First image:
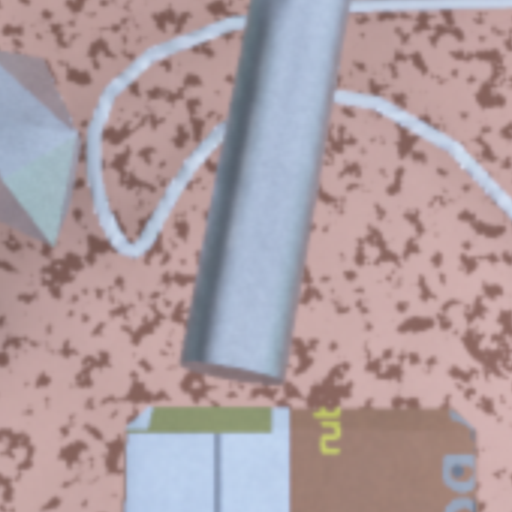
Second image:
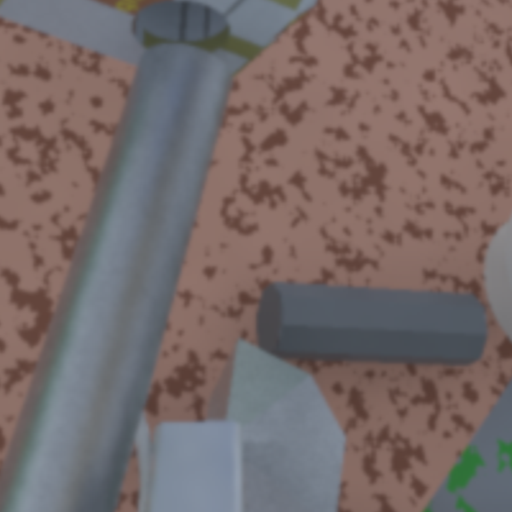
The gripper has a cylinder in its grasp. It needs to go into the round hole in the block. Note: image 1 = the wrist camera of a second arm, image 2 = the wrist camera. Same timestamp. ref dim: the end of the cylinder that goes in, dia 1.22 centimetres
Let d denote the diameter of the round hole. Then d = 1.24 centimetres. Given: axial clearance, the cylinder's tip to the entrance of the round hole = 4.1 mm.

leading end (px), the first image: (231, 373)
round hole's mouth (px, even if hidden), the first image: (253, 409)
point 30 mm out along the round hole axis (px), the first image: (255, 143)
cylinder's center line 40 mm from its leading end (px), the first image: (292, 45)
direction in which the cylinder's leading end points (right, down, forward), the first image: [-0.17, 0.95, -0.27]
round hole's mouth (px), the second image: (180, 29)
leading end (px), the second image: (185, 73)
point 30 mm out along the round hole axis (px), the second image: (164, 249)
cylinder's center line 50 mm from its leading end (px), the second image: (62, 476)
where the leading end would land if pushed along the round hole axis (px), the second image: (187, 46)
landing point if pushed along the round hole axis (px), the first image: (231, 410)

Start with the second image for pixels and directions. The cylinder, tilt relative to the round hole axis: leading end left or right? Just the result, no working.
right

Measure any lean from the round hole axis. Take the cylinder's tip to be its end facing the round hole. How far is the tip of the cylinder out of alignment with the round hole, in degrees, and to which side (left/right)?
11 degrees, right

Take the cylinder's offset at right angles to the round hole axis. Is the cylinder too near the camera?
No

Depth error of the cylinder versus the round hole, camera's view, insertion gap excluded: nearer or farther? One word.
farther

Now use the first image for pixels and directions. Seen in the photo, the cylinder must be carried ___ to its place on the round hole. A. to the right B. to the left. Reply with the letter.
A
